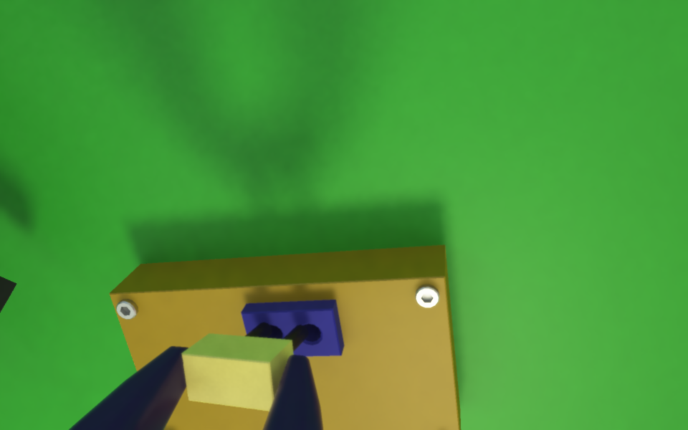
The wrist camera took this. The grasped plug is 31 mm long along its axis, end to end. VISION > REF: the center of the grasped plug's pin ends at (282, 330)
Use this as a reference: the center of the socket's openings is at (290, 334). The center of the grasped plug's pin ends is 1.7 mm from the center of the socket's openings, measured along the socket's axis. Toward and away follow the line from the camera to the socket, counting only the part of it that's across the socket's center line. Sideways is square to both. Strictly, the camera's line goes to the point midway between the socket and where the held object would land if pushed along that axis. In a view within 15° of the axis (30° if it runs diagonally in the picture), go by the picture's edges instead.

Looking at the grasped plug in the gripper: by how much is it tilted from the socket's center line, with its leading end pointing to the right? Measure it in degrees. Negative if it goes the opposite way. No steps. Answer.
13.3
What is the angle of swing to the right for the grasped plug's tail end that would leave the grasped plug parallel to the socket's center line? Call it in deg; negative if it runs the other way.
13.3
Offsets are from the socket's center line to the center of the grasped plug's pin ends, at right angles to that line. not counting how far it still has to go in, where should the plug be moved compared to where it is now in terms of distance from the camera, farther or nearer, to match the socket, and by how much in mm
farther, 1.5 mm
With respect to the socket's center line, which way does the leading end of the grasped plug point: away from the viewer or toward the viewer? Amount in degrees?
away, 5.0°
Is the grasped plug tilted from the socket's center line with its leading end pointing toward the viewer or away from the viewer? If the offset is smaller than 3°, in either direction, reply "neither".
away
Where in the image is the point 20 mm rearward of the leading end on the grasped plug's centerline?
(249, 361)
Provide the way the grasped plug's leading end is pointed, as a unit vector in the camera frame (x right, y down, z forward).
[0.34, -0.21, 0.92]
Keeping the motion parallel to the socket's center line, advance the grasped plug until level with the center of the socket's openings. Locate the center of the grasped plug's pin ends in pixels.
(284, 327)
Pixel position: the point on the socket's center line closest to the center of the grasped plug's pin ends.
(289, 338)
